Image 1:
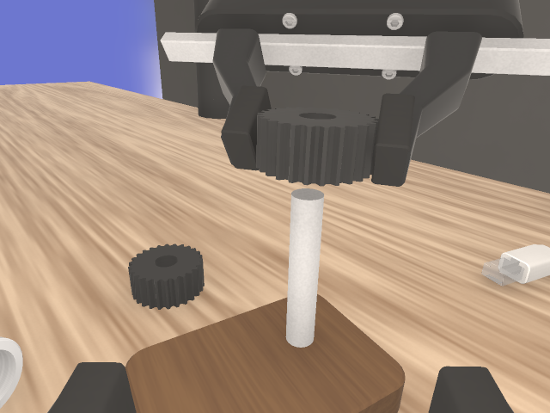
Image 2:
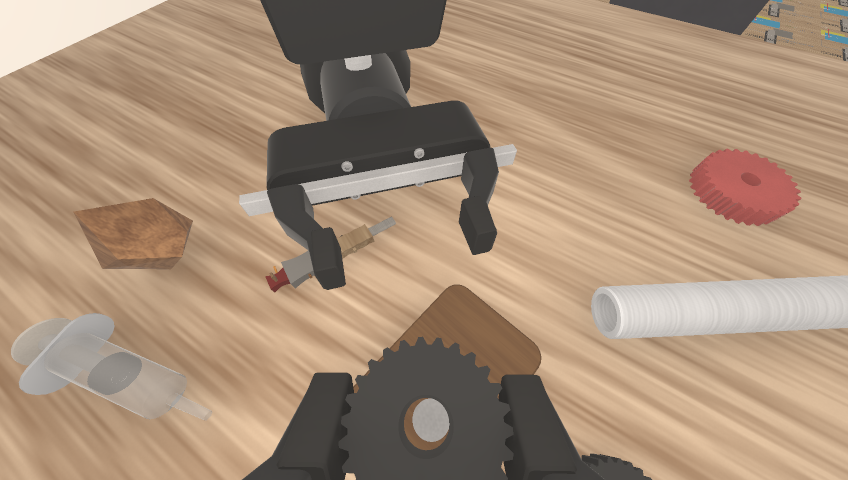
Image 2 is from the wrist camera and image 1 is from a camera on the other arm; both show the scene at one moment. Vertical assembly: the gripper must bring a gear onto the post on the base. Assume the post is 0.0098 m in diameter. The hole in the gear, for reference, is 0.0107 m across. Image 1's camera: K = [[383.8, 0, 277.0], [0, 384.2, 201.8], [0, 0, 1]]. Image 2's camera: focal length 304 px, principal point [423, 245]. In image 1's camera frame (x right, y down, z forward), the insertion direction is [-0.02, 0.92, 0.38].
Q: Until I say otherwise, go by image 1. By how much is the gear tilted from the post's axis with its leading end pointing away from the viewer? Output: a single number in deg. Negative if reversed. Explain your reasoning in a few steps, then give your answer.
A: If it were straight, the gear would be seen about 73° from end-on
It's seen about 74° from end-on
Its tail end leans 74 - 73 = 1° away from the viewer, so its leading end points toward the viewer
So: -1
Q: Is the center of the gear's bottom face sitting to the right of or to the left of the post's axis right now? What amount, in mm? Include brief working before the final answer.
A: Leading end at [313, 166], post at [307, 194]
Gap along the axis ≈ 8.4 mm
Pushed straight on, it lands at [312, 193]
Its miss has a component of 4.5 px to the right
Scale that way ≈ 3.35 px/mm
Offset = 4.5 / 3.35 = 1.3 mm
So: right, 1.3 mm
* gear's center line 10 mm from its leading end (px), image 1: [316, 132]
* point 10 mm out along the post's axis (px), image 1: [309, 161]
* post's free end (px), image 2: [431, 419]
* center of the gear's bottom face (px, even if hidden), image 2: [426, 423]
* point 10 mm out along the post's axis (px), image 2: [431, 419]
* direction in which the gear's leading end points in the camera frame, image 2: [0.02, 0.48, 0.88]
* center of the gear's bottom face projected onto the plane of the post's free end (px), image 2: [426, 422]
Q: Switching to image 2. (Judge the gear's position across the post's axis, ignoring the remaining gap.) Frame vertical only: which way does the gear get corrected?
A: Toward the top
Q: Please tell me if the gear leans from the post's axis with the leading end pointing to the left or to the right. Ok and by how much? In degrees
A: right, 1°
